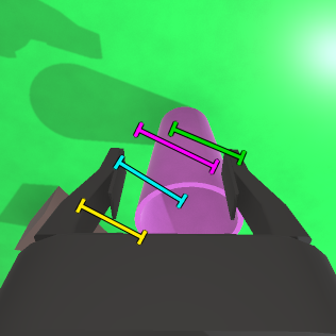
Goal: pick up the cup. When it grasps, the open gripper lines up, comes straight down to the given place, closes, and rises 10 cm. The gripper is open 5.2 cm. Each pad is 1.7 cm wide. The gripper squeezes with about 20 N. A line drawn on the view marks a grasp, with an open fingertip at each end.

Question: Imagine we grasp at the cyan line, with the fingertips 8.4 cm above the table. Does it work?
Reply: Yes.
